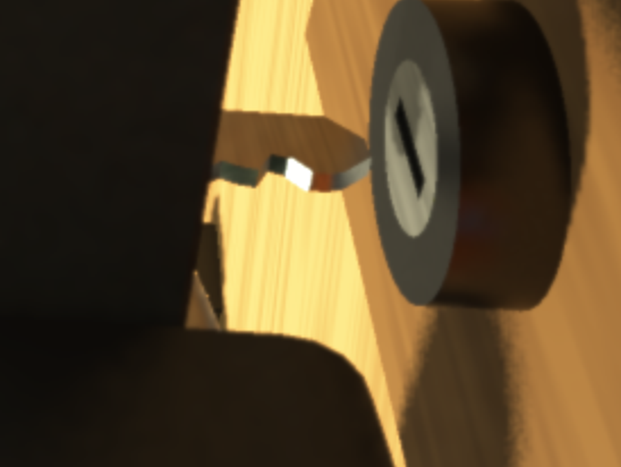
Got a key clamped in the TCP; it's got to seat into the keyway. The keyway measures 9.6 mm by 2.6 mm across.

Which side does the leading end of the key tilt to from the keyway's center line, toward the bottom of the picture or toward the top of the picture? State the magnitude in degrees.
down, 1°
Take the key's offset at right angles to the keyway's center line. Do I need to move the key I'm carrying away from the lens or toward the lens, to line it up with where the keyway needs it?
I need to move it toward the lens.
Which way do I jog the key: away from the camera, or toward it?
toward
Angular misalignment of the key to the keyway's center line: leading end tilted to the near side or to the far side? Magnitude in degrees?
far side, 2°
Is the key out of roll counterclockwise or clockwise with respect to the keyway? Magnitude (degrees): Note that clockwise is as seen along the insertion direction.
counterclockwise, 12°
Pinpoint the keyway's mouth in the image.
[410, 147]
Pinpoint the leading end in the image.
[366, 156]
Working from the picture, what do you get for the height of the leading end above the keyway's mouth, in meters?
0.003 m
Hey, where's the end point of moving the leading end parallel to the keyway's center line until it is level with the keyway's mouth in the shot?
[394, 158]
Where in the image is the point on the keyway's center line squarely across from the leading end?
[380, 145]
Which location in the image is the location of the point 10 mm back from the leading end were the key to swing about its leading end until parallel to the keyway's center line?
[255, 151]
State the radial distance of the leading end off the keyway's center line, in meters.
0.005 m
